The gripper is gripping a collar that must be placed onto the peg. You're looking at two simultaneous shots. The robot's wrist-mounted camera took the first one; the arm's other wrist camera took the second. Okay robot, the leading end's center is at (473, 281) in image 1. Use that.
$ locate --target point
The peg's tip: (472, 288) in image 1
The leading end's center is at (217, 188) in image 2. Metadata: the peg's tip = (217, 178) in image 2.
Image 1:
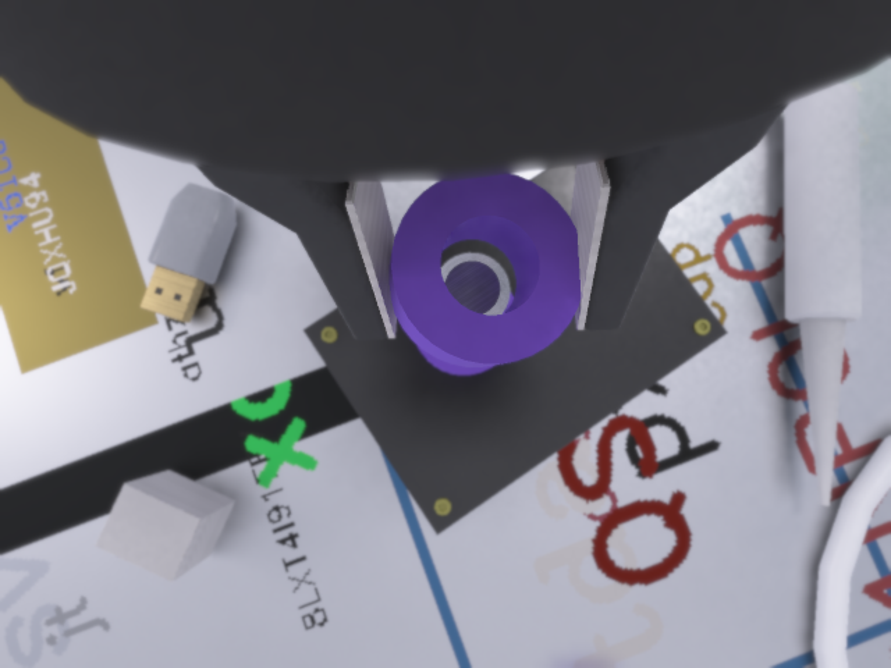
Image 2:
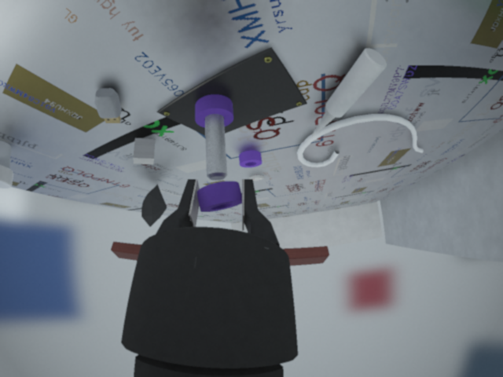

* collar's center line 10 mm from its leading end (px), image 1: (487, 267)
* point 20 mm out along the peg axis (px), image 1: (478, 260)
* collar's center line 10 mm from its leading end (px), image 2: (221, 203)
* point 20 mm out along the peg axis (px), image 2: (219, 210)
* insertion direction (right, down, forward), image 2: [-0.09, -0.97, 0.24]
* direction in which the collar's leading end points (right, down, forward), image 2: [-0.24, -0.94, 0.23]
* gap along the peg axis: 6.3 mm
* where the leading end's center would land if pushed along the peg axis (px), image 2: (217, 178)
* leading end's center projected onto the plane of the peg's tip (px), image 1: (472, 289)
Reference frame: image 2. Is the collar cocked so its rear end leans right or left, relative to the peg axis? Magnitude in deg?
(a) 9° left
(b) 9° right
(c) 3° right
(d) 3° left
b
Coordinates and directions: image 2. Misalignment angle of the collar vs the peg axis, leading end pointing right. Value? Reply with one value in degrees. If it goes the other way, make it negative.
-9
